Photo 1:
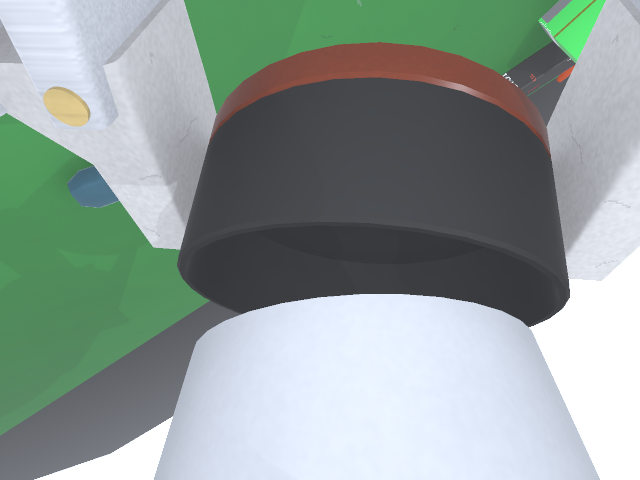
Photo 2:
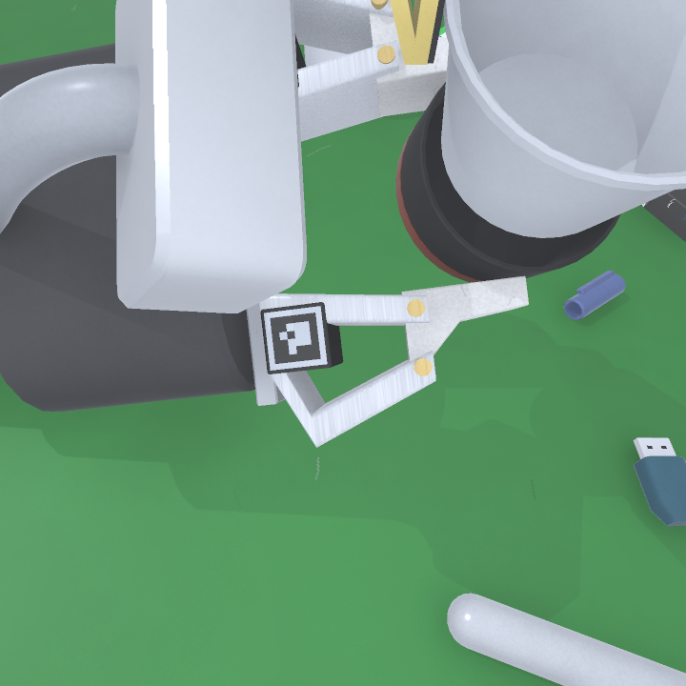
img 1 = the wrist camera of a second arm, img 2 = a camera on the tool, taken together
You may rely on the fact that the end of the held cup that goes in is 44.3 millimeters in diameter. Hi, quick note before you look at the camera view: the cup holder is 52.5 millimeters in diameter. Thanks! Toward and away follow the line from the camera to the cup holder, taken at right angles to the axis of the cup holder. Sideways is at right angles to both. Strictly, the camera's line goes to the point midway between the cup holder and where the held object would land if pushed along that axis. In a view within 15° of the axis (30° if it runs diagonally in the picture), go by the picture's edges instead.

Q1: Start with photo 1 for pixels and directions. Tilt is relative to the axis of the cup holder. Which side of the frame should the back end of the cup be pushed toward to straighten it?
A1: Left

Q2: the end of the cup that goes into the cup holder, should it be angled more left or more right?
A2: right

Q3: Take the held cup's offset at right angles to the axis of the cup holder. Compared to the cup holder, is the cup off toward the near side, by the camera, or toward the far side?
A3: Toward the near side, 3 mm.

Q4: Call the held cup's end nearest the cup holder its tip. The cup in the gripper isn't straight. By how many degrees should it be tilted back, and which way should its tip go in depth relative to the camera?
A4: 8.6°, tip toward the camera

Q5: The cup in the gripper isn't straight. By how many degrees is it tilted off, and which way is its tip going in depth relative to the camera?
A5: 8.6°, tip away from the camera

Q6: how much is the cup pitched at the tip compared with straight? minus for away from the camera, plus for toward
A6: -8.6°
